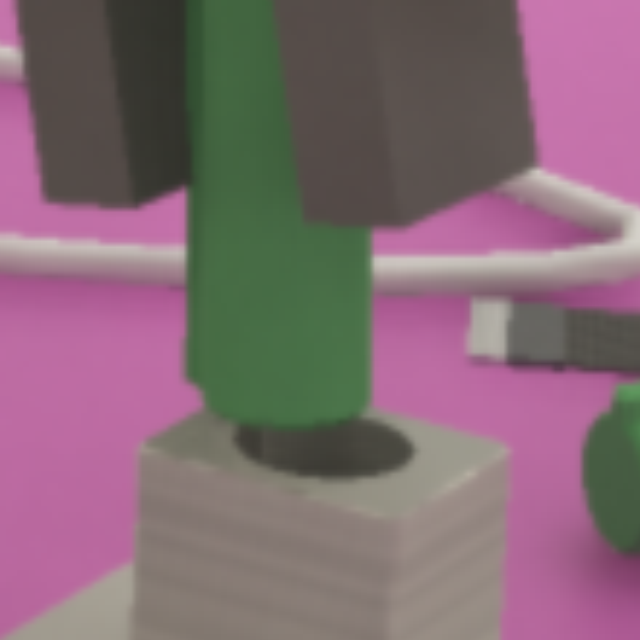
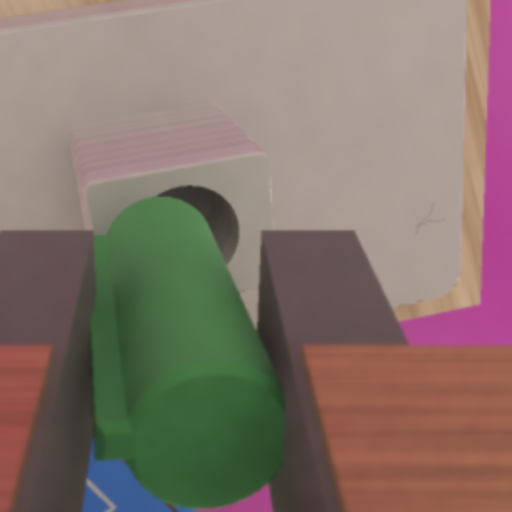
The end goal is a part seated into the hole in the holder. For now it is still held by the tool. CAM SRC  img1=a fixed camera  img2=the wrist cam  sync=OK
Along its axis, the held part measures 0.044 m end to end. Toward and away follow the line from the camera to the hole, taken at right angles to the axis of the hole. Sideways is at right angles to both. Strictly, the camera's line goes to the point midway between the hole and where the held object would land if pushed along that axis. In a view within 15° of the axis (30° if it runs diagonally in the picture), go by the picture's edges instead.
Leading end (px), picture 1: [285, 407]
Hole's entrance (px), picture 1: [324, 444]
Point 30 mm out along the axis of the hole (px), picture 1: [338, 118]
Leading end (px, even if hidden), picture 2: [158, 246]
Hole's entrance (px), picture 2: [185, 237]
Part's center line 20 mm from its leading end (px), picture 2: [176, 312]
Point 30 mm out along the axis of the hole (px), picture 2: [244, 351]
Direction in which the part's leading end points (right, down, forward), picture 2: [-0.12, -0.31, 0.94]
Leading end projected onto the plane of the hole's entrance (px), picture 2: [155, 239]
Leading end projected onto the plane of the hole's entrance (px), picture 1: [284, 430]
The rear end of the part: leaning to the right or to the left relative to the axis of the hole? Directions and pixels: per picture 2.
Left
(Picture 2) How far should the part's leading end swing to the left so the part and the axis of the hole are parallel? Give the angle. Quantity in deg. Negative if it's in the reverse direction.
2.8
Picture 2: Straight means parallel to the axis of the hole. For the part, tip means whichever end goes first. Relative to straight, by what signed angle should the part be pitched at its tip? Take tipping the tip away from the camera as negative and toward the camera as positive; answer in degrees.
+4.1°
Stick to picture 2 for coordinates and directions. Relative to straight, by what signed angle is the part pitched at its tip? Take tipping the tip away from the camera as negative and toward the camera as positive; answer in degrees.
-4.1°
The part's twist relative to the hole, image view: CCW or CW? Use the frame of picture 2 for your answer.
CW
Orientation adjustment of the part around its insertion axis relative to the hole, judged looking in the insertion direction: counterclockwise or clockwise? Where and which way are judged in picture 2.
counterclockwise
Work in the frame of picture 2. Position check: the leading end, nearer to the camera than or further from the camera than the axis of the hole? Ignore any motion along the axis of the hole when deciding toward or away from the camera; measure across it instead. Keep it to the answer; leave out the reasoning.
Nearer
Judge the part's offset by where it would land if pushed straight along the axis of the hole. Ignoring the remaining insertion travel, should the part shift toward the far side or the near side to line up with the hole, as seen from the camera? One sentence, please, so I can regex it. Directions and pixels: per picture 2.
It should shift toward the far side.
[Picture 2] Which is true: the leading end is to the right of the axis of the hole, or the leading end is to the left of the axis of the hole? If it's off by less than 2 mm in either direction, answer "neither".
Left
